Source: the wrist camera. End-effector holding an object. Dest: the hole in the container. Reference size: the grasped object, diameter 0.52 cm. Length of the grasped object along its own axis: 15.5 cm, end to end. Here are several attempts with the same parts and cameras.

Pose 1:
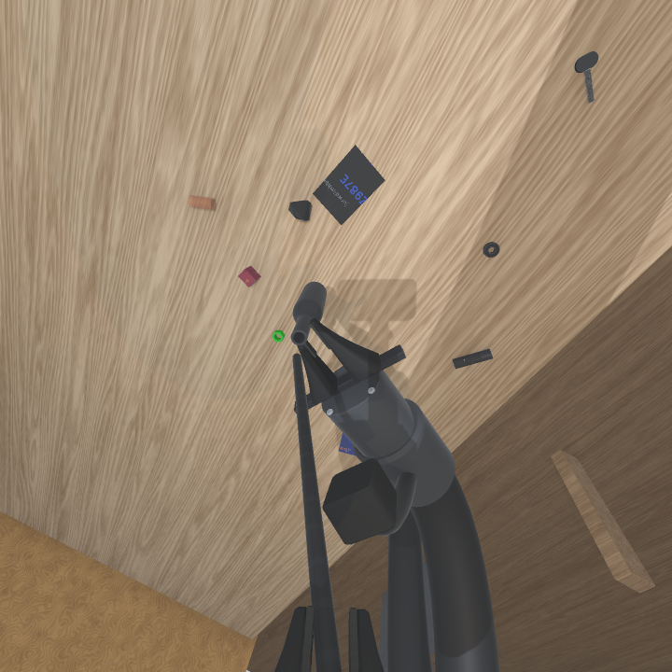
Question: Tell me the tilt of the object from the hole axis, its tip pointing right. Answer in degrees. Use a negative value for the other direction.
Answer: -10

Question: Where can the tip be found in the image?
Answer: (296,357)

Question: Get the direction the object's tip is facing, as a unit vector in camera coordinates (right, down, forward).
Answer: [-0.16, -0.38, 0.91]

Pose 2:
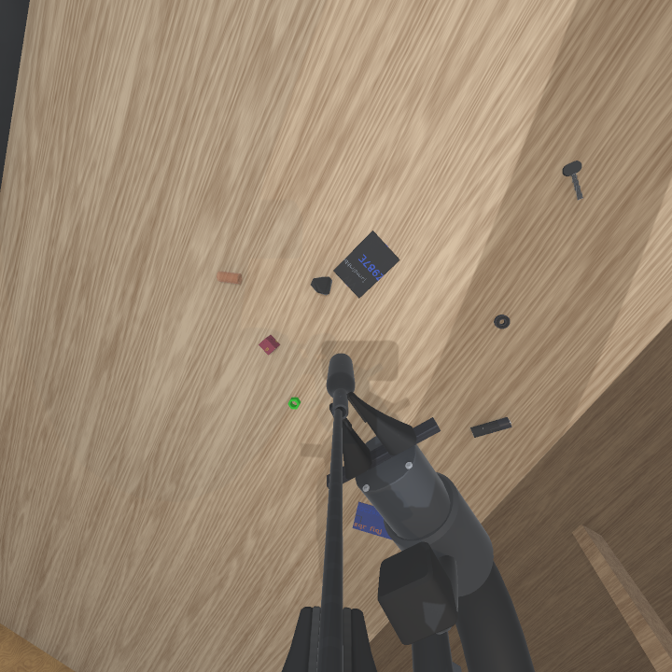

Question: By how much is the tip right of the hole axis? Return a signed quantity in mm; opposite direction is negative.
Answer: -1.5

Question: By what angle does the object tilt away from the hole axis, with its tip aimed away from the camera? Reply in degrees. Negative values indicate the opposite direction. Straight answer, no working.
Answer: +4

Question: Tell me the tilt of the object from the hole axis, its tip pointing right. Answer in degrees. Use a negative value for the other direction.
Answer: 0

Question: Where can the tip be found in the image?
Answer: (338,412)

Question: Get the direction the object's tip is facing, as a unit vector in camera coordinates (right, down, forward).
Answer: [0.02, -0.11, 0.99]

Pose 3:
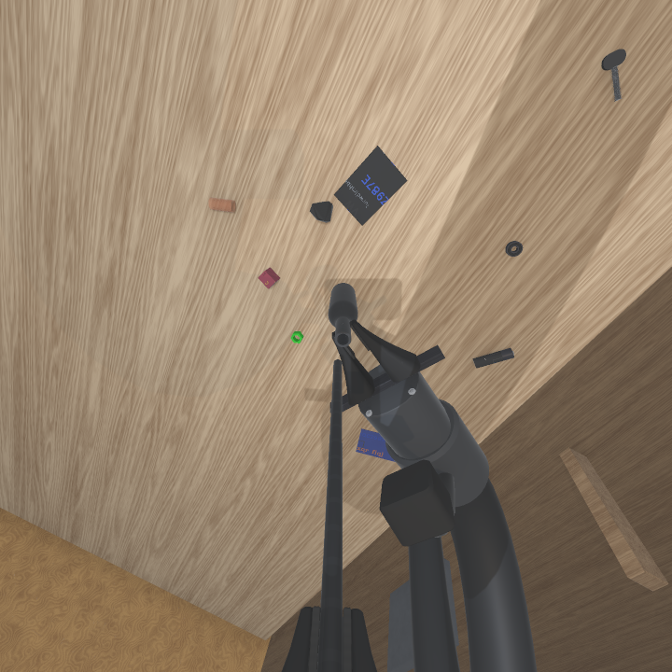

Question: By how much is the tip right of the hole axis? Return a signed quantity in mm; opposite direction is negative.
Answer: -2.8

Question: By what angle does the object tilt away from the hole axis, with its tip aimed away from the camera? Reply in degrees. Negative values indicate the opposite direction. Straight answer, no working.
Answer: 0

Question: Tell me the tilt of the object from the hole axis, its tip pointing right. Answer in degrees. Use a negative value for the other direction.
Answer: 0

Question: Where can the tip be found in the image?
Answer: (337,363)

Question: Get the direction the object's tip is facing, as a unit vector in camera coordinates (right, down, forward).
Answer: [0.02, -0.36, 0.93]

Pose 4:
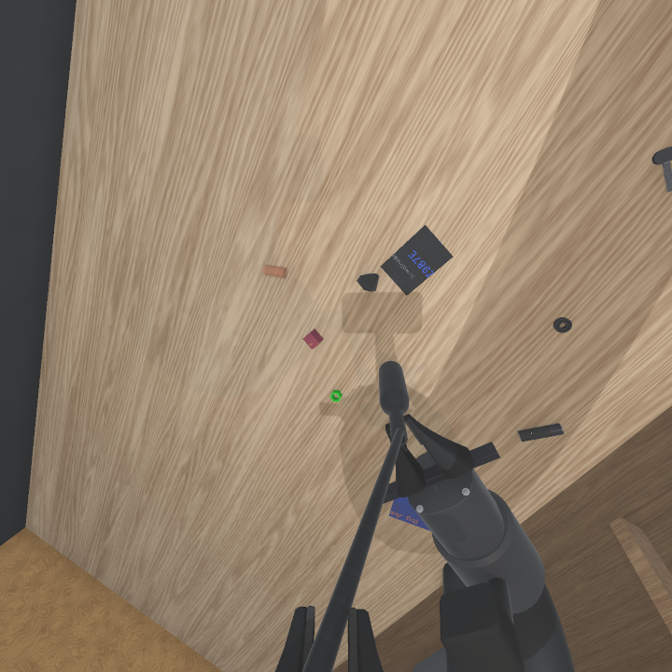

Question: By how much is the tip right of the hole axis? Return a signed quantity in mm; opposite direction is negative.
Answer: +1.1

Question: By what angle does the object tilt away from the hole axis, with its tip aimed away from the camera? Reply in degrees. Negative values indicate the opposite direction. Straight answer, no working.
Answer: +14

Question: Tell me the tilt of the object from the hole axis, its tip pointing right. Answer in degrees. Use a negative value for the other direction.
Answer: +9

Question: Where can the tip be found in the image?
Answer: (400,431)

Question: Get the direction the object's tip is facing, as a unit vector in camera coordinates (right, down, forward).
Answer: [0.30, -0.03, 0.95]
